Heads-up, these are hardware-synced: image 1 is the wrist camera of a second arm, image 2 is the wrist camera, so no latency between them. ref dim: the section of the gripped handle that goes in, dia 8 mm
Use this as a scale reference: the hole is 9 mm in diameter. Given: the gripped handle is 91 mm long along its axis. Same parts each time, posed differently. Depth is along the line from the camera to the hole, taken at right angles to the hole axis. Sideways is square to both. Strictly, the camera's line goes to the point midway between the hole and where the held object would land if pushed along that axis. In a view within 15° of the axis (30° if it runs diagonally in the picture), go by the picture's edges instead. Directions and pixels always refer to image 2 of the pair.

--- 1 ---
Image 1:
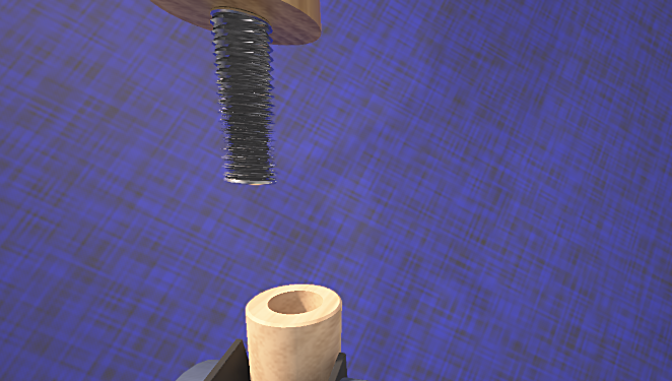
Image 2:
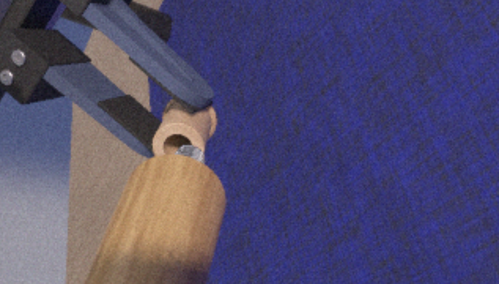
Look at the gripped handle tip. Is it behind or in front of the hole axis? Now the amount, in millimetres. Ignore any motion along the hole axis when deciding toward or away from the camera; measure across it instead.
In front, 7.1 mm
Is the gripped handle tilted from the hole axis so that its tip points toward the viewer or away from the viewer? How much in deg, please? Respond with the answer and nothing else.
0°
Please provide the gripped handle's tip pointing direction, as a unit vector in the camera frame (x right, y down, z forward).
[-0.02, -0.42, 0.90]

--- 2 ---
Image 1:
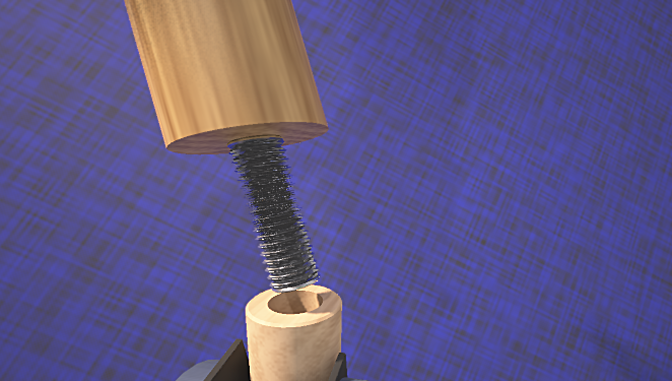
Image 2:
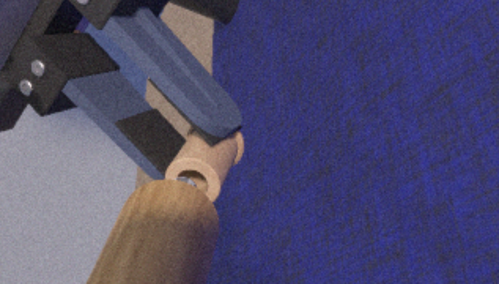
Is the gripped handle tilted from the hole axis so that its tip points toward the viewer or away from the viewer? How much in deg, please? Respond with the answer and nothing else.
Away, 15°
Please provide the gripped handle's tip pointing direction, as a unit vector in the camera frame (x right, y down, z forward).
[-0.05, -0.31, 0.95]

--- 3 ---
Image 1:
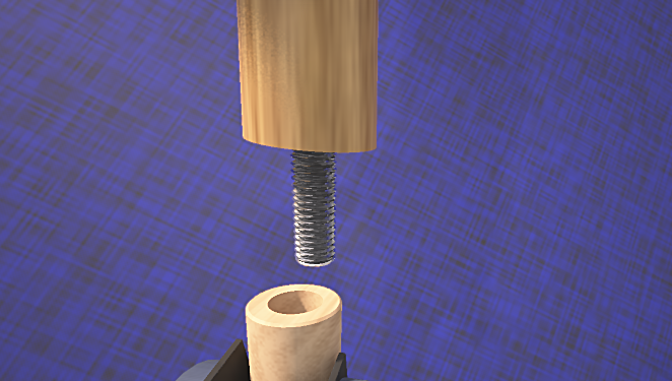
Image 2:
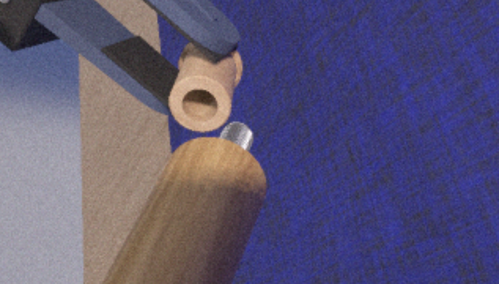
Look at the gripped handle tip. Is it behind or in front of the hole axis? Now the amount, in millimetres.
Behind, 3.9 mm
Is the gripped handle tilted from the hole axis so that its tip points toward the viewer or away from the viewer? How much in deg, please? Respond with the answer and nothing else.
Away, 1°
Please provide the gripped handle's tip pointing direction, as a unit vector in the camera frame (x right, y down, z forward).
[0.14, -0.50, 0.85]

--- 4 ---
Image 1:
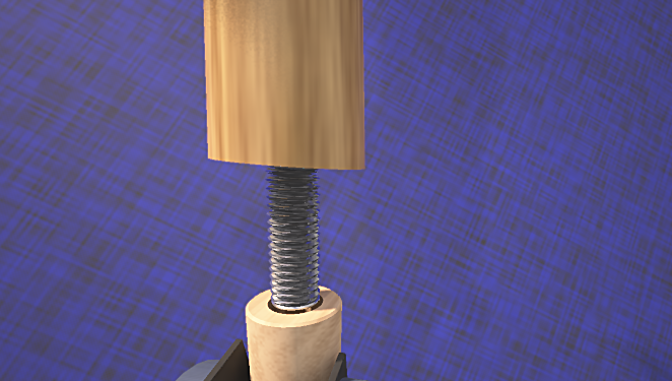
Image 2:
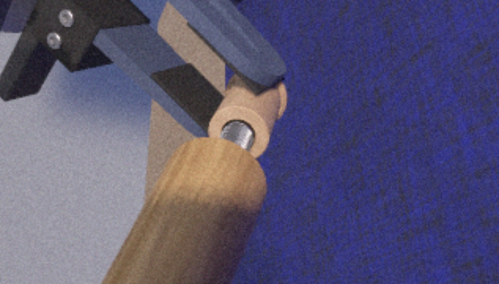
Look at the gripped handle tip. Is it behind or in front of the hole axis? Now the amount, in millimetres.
0.0 mm
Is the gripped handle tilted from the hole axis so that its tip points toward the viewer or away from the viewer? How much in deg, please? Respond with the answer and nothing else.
0°
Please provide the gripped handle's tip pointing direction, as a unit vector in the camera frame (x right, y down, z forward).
[0.14, -0.50, 0.85]

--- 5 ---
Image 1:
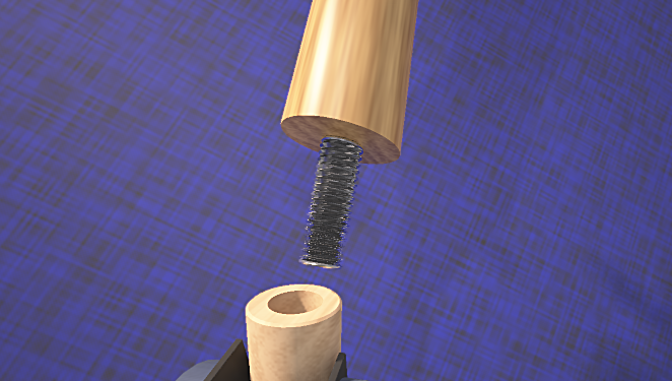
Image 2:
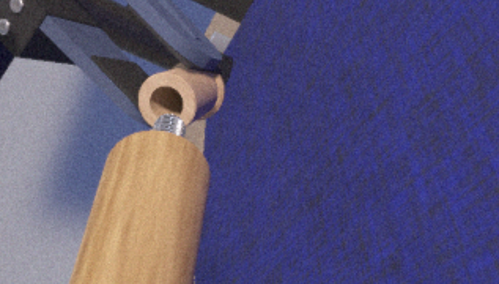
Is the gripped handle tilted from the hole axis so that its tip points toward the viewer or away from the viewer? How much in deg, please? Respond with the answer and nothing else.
Away, 4°
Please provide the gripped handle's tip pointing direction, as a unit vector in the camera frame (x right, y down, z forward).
[-0.08, -0.53, 0.84]

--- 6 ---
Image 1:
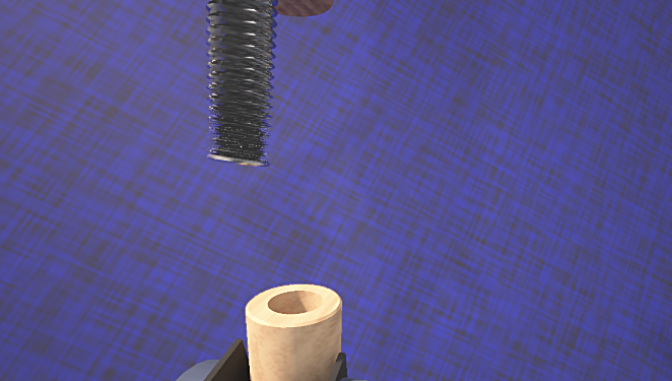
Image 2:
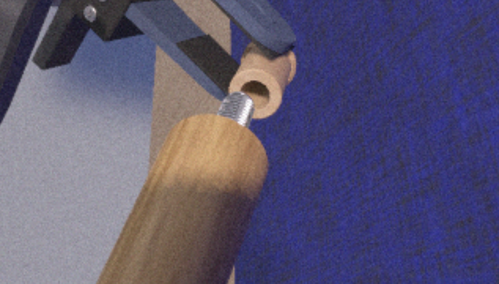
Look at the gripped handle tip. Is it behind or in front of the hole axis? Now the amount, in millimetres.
In front, 6.6 mm
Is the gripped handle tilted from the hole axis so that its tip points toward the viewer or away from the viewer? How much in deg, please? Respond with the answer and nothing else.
Toward, 4°
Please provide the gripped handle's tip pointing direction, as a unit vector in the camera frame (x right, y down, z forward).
[0.15, -0.60, 0.79]
